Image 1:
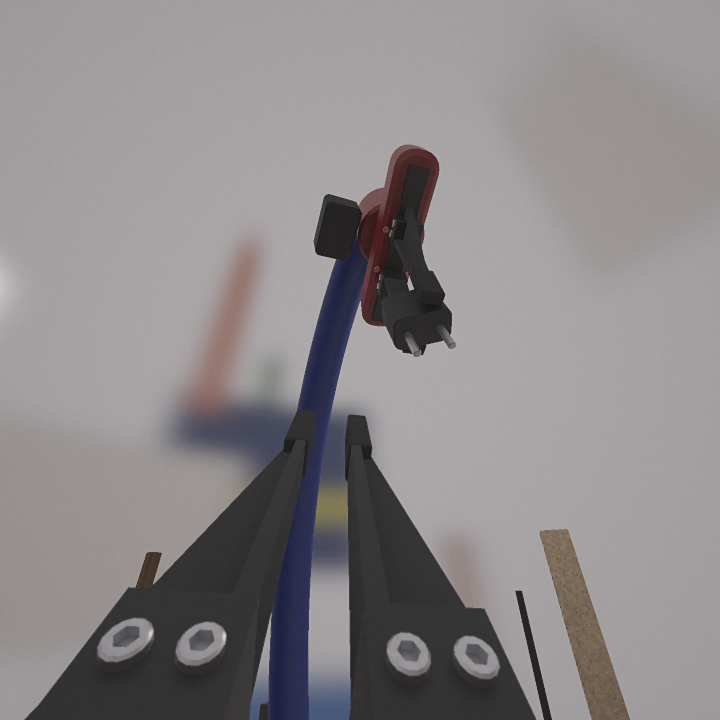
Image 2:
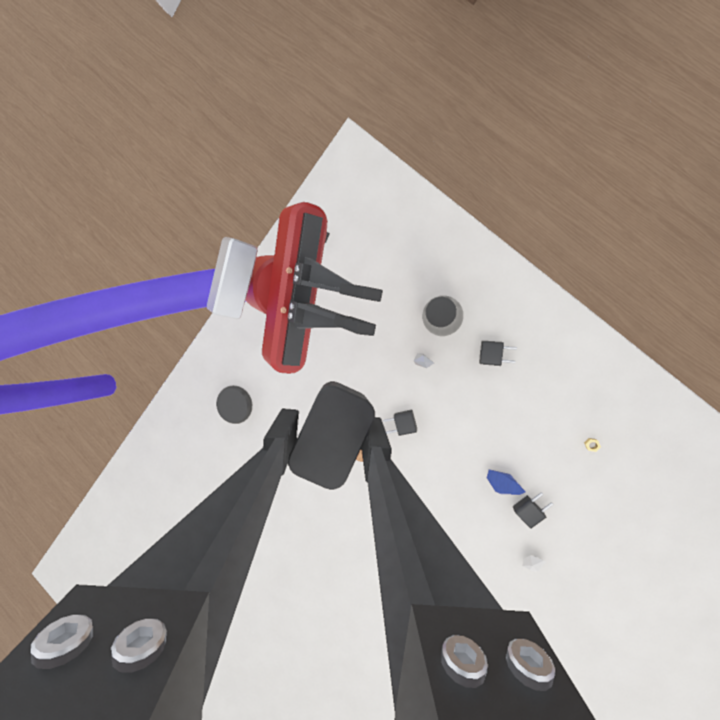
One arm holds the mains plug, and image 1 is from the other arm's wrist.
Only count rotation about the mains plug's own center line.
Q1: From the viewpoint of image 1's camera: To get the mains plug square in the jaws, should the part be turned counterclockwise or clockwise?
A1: Clockwise

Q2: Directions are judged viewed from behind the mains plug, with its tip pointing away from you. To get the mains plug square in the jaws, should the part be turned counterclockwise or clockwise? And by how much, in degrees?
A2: 19° counterclockwise

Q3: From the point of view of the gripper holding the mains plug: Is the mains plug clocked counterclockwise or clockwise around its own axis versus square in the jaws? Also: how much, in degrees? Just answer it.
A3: 19° clockwise
